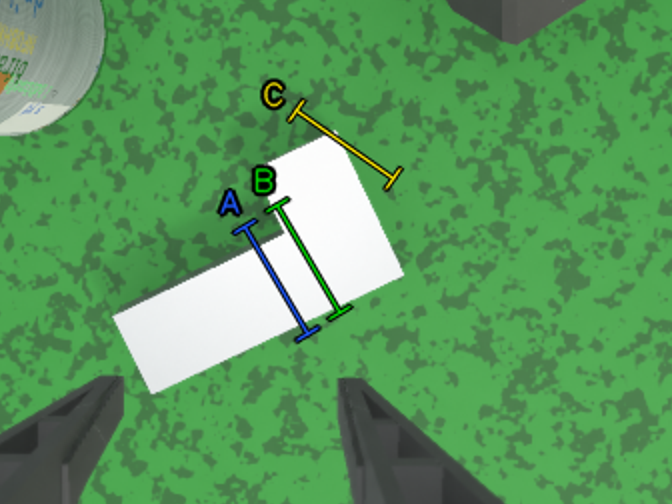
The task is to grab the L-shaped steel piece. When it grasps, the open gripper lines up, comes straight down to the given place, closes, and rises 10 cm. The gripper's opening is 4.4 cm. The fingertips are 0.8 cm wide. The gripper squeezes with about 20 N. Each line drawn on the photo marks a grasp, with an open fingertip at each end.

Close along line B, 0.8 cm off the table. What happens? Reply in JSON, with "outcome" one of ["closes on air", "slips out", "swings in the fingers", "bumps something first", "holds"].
{"outcome": "bumps something first"}
